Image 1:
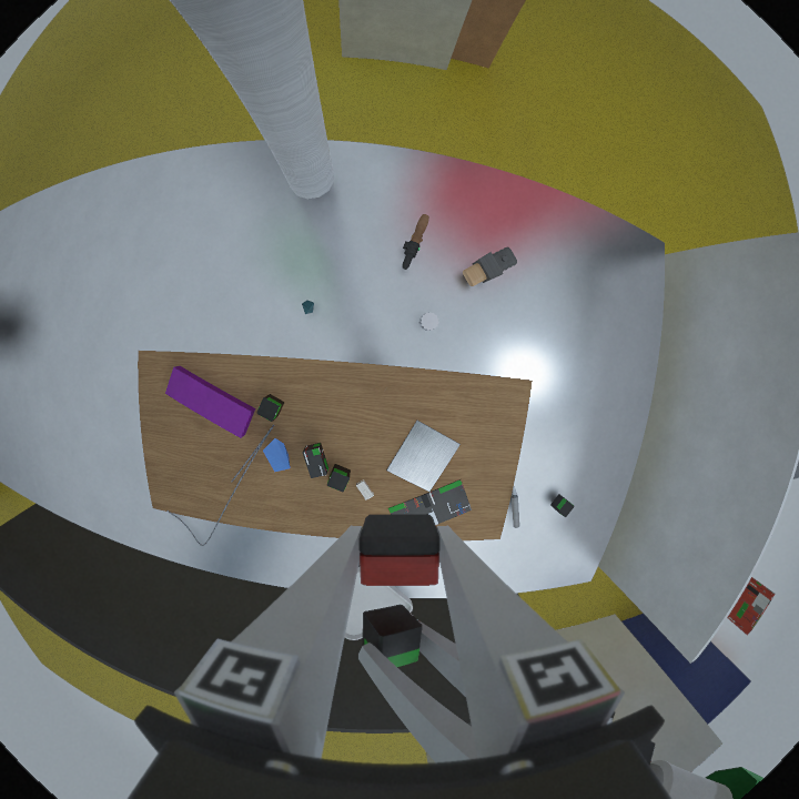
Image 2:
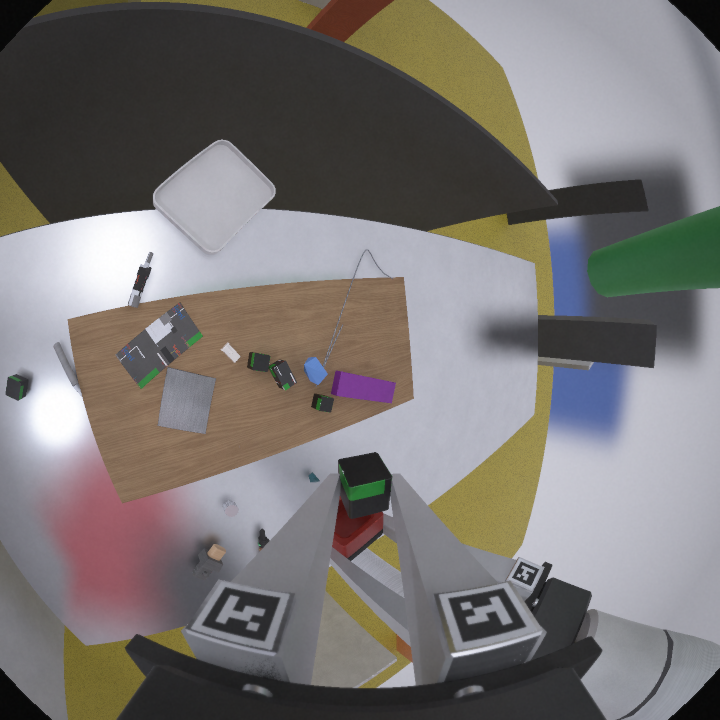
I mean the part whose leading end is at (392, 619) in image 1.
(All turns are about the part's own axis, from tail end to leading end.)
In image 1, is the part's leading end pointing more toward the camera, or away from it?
Toward

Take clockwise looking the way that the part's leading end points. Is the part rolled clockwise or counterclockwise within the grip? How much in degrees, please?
Counterclockwise, 19.2 degrees
